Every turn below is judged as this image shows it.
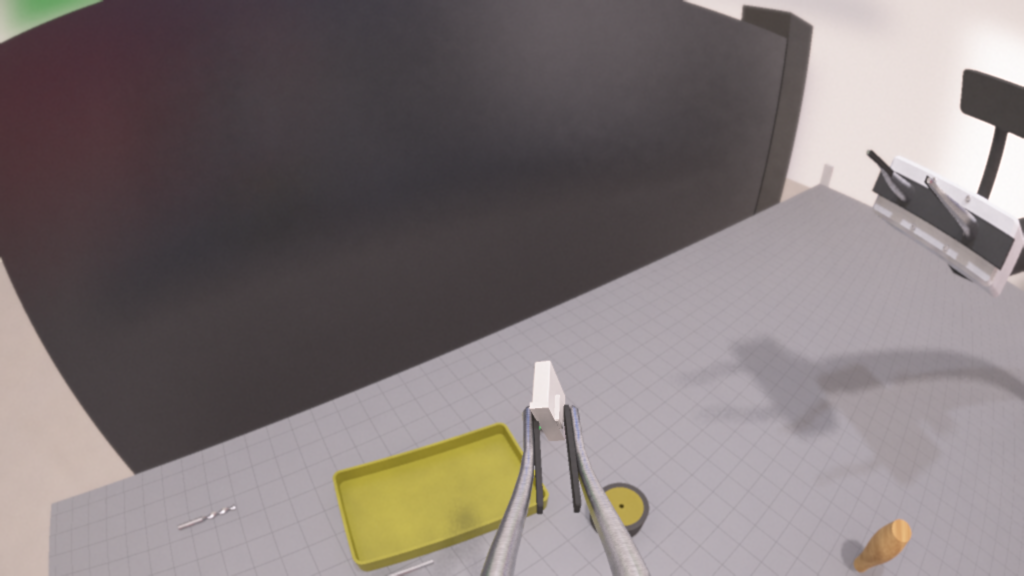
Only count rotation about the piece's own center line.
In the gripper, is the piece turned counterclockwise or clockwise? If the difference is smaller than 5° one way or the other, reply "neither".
counterclockwise

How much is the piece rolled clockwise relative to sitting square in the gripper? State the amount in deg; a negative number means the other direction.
-17
